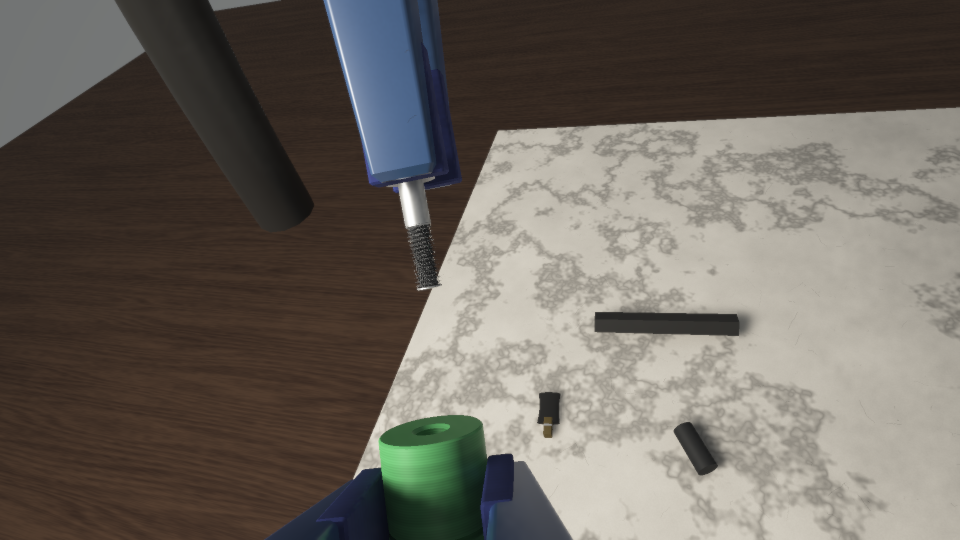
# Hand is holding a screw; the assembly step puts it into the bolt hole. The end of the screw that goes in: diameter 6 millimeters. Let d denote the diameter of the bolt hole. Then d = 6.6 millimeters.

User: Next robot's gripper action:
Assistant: Swing the screw's back end 3° right and 4° to the far side, pivoting on its tip. Shift the screw 3 mm left and 7 mm to the near side. Then slide it straight in.
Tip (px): (429, 288)
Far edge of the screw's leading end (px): (429, 287)
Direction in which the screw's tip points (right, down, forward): [0.18, 0.98, 0.03]
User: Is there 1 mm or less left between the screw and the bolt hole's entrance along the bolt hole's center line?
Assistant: No
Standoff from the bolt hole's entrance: 29 mm
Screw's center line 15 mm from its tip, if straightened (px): (421, 222)
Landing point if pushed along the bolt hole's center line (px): (445, 418)
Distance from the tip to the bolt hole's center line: 8 mm
